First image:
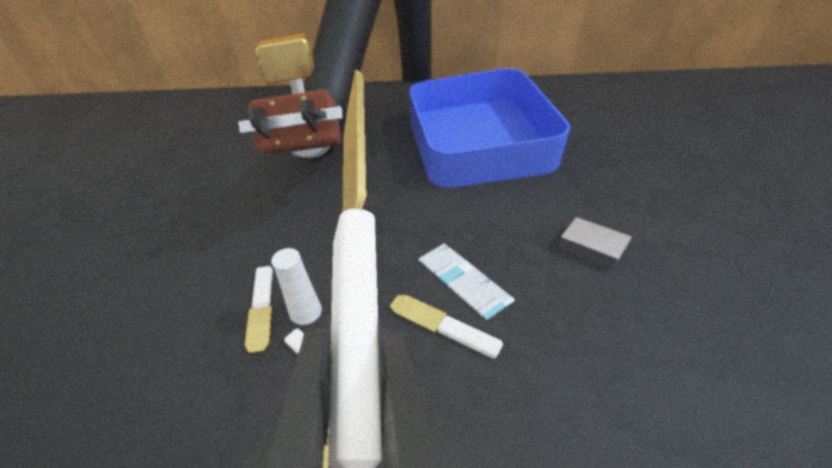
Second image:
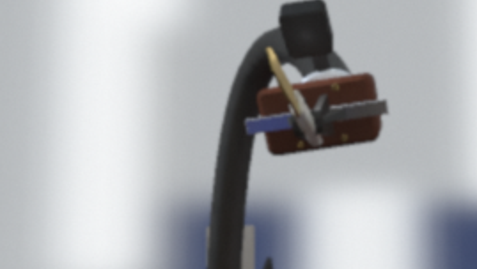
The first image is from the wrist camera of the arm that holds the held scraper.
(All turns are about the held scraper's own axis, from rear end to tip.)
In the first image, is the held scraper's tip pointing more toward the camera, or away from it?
Away

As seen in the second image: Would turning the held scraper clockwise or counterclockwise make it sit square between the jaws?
Clockwise
